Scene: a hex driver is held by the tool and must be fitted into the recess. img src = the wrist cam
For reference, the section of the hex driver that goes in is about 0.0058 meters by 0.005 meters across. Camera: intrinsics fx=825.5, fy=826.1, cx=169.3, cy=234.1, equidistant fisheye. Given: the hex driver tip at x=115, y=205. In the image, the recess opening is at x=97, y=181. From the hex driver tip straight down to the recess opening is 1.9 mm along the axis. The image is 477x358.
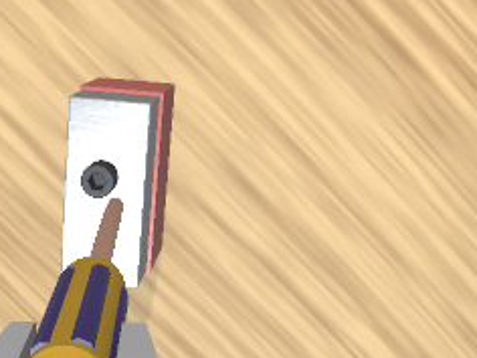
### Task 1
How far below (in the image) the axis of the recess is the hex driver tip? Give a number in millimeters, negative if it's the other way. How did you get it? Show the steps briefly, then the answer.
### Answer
Tip at x=115, y=205, recess at x=97, y=181
Gap along the axis ≈ 1.9 mm
Pushed straight in, it lands at x=116, y=203
Its miss has a component of 21.2 px toward the bottom of the picture
Scale that way ≈ 3.06 px/mm
Offset = 21.2 / 3.06 = 6.9 mm
Answer: +6.9
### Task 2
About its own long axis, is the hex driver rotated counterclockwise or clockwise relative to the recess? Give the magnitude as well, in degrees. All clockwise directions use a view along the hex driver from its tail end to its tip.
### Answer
counterclockwise, 5 degrees
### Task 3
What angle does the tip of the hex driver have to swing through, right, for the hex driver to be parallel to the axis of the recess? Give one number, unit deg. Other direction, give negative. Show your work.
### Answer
Tip at x=115, y=205
50 mm back along its center line: x=103, y=249
If it were straight, that would be at x=79, y=251
The difference has a component of 23.8 px right
At about 3.76 px/mm, that's 23.8 / 3.76 = 6.3 mm
Its tail end leans asin(6.3 / 50) = 7° that way, so its tip points left
Answer: +7
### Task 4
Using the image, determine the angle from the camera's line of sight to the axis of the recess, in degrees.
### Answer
17 degrees
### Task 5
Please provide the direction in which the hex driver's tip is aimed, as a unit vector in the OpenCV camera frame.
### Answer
[0.00, -0.26, 0.96]
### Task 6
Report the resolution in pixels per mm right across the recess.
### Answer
3.1
